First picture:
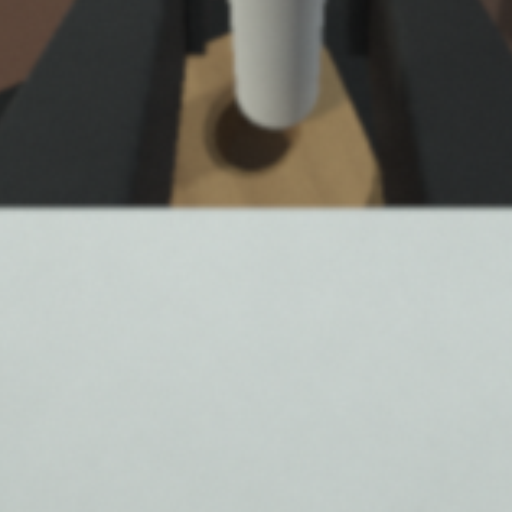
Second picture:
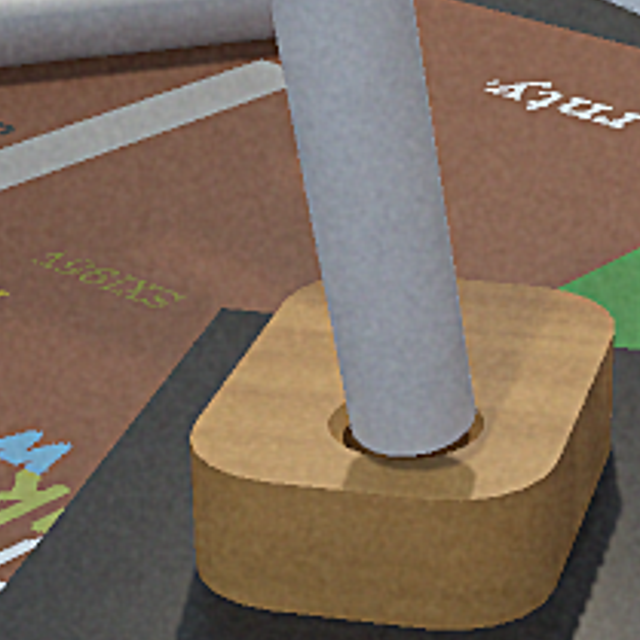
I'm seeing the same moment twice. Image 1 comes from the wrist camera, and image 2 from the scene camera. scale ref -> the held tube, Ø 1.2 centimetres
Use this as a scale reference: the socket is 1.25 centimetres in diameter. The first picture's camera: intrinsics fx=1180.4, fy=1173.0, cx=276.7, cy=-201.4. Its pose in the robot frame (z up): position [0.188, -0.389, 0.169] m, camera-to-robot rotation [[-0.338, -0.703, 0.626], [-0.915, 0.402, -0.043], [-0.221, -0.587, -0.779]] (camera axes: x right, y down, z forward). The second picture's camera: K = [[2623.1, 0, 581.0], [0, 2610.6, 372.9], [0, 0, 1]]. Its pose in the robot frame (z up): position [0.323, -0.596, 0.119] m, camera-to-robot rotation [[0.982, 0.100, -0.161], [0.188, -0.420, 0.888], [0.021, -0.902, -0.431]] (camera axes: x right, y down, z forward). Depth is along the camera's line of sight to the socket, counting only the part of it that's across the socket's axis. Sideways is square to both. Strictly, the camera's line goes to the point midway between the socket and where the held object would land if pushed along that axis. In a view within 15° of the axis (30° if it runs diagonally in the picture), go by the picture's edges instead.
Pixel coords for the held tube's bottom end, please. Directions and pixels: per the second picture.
(413, 416)
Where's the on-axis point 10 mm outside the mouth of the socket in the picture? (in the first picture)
(235, 101)
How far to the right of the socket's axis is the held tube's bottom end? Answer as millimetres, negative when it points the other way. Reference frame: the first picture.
6.1
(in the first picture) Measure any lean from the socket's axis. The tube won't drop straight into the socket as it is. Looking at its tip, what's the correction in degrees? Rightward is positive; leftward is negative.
+11°
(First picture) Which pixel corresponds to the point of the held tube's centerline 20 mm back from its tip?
(277, 29)
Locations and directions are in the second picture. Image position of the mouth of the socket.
(406, 423)
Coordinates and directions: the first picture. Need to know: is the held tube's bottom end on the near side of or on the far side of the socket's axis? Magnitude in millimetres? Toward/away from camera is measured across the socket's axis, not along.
Far side, 1.2 mm
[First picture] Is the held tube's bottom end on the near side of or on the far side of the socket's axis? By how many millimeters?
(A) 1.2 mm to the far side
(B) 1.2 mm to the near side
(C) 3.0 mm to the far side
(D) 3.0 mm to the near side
A
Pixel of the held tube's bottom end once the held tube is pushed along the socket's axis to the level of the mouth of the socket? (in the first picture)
(282, 98)
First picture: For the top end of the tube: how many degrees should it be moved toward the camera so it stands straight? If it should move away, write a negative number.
-7°
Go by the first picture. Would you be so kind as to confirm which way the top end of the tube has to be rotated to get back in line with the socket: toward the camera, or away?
Away
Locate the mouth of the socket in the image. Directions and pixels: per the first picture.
(252, 127)
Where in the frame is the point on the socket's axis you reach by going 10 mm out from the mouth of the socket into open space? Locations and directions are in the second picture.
(405, 330)
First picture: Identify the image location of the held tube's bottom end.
(277, 89)
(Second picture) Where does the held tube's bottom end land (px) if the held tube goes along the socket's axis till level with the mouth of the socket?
(413, 451)
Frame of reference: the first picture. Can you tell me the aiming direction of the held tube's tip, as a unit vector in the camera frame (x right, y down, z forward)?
[0.00, 0.60, 0.80]
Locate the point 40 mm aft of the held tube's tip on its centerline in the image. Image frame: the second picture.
(350, 50)
